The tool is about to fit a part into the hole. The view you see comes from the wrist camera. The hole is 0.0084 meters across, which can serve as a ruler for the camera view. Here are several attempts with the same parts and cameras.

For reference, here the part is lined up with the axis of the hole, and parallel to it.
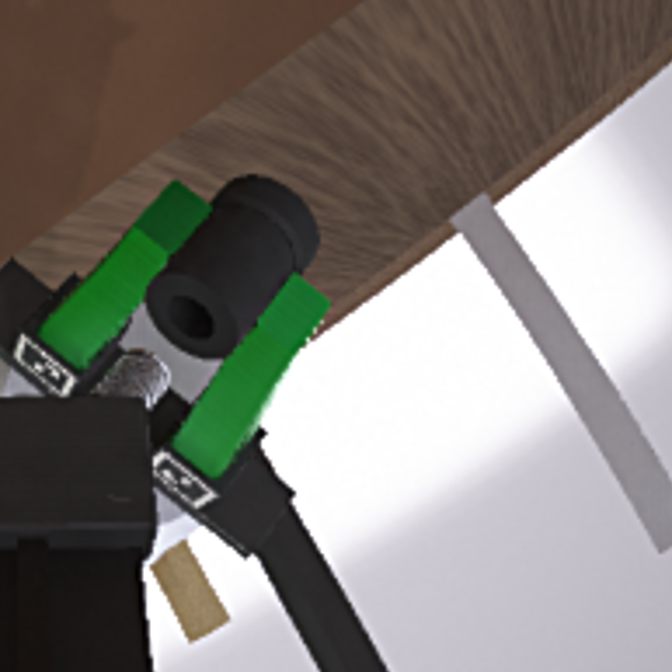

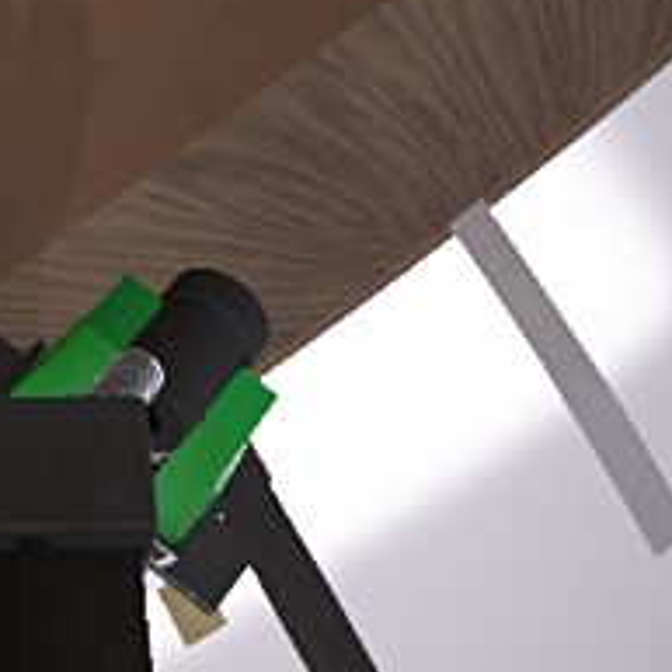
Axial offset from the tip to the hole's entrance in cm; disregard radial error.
0.08 cm
